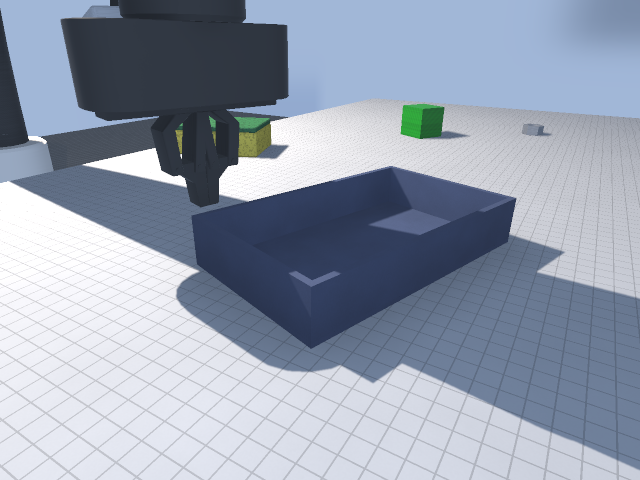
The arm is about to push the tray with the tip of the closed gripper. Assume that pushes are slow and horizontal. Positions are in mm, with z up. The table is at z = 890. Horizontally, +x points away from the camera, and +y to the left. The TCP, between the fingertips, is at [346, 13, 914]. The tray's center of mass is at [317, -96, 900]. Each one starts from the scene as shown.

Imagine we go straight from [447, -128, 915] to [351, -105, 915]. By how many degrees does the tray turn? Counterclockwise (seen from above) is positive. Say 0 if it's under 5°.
-15

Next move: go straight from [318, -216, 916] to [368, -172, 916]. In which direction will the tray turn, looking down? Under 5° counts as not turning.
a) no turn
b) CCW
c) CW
b

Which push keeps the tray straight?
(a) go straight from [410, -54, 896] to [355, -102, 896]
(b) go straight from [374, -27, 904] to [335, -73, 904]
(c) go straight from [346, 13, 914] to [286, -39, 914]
(b)
